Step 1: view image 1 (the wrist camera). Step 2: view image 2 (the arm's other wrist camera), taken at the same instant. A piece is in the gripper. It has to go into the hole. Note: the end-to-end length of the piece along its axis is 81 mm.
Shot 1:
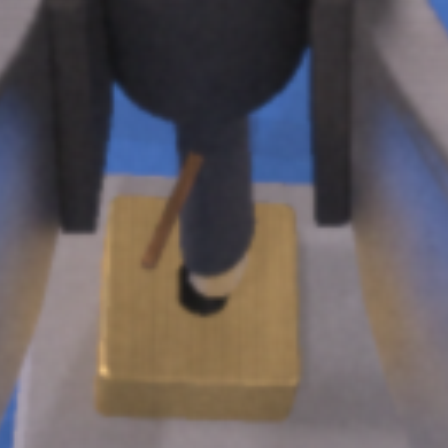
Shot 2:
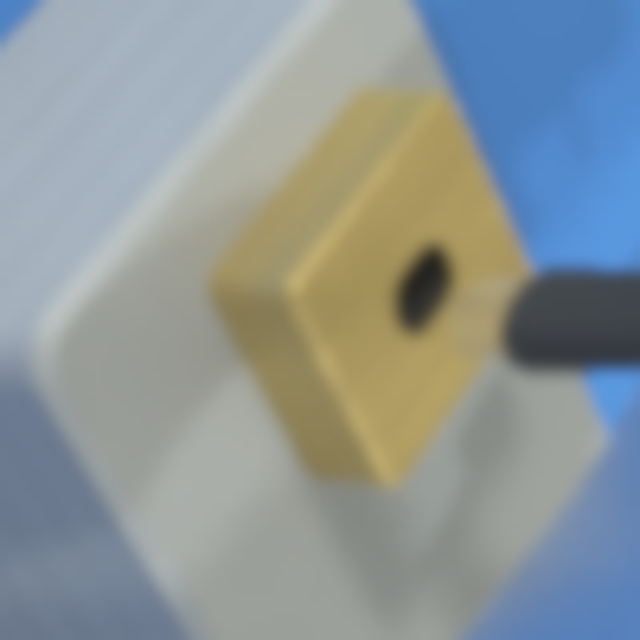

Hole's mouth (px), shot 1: (203, 284)
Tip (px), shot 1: (219, 267)
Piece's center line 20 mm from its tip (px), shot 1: (213, 136)
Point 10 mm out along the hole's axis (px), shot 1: (216, 219)
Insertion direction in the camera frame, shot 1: [-0.21, 0.70, 0.68]
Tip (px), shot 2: (480, 318)
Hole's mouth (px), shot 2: (423, 289)
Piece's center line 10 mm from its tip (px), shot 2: (605, 320)
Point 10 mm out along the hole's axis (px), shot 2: (559, 301)
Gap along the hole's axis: 4.5 mm
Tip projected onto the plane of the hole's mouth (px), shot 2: (420, 312)
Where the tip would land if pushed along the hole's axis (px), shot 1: (213, 295)
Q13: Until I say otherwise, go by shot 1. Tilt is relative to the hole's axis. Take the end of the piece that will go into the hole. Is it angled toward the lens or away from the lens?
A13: Away from the lens
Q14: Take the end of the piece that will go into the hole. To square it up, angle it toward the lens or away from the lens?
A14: Toward the lens
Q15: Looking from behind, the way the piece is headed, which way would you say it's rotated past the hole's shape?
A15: Clockwise.
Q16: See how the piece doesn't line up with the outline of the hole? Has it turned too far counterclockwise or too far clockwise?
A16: clockwise
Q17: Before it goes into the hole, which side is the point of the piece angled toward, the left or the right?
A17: It's angled toward the right.
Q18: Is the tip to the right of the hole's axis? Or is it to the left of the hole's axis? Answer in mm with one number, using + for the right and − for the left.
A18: 1.1
